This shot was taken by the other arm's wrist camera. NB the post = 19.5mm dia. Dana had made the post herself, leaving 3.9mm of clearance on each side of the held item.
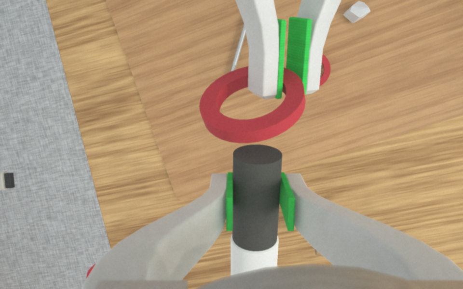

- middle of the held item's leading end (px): (253, 106)
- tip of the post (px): (257, 153)
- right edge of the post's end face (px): (282, 154)
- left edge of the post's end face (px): (233, 153)
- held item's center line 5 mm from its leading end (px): (250, 96)
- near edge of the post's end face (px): (257, 164)
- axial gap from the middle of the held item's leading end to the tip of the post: 17.4 mm
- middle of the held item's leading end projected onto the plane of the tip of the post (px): (252, 147)
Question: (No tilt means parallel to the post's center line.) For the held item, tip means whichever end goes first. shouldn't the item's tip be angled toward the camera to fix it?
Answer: yes
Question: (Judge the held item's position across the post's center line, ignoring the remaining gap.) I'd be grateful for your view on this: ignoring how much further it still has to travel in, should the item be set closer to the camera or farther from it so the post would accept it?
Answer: closer
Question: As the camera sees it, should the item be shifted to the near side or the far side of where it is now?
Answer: the near side
